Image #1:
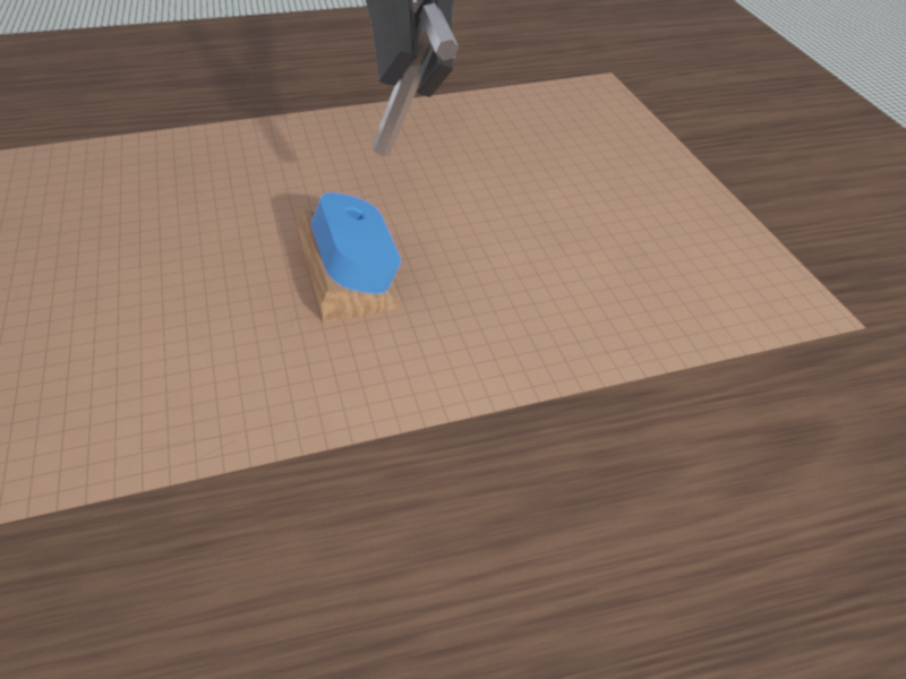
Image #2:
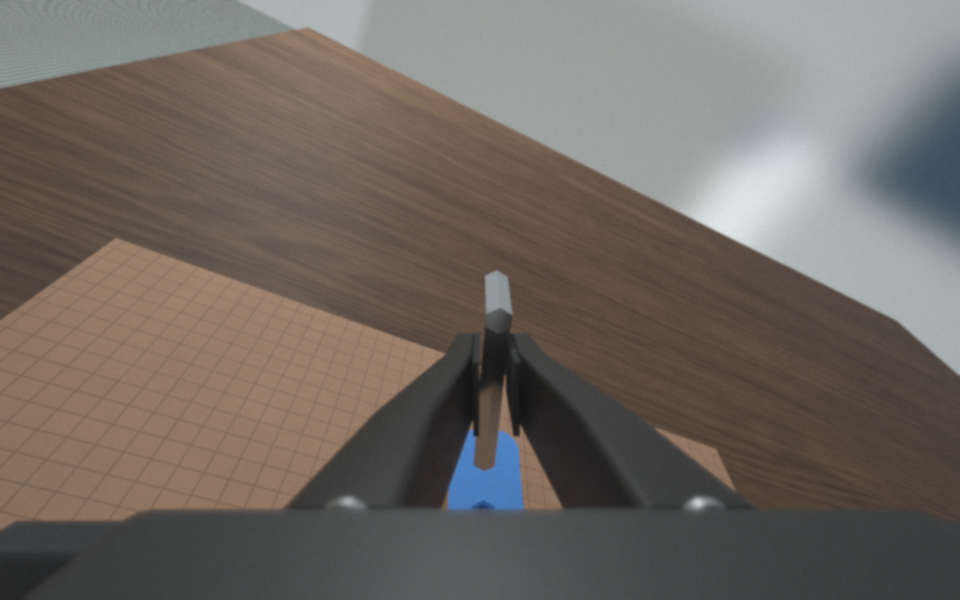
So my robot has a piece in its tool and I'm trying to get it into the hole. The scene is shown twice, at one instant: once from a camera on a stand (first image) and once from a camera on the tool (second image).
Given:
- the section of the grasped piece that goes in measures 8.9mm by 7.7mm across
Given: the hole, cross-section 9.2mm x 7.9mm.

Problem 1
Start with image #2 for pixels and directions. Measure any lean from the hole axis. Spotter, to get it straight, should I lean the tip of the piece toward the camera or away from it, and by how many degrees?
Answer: Away from the camera, 8°
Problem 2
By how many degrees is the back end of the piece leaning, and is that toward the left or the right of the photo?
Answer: 4°, toward the right.
